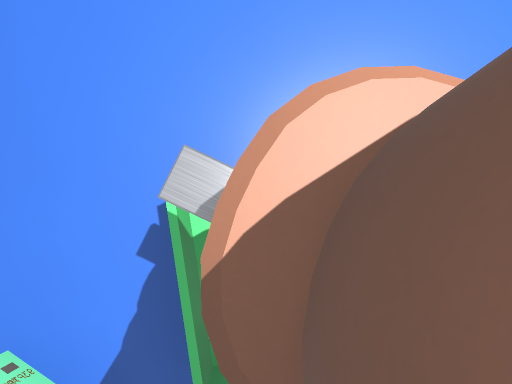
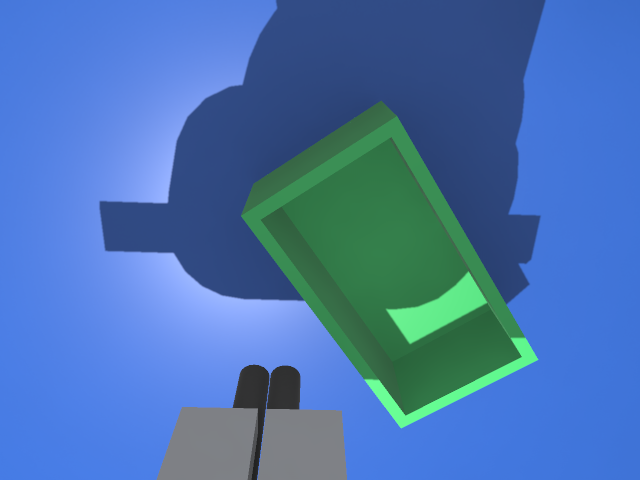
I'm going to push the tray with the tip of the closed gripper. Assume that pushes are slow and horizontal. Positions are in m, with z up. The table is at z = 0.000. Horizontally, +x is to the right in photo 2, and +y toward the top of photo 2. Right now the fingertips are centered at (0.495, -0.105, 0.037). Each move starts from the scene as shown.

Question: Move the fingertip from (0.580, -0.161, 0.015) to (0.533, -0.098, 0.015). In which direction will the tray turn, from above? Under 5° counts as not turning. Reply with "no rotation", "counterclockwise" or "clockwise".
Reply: clockwise

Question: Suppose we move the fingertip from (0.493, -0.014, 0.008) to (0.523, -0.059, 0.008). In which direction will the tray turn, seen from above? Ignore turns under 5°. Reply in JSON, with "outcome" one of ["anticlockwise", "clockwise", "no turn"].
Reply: {"outcome": "no turn"}

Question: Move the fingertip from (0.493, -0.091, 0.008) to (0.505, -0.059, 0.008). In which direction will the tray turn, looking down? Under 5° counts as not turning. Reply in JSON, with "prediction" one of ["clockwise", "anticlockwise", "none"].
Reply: {"prediction": "clockwise"}

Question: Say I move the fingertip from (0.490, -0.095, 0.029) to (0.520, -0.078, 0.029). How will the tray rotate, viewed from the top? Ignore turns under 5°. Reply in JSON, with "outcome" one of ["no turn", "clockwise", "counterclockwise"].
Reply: {"outcome": "clockwise"}
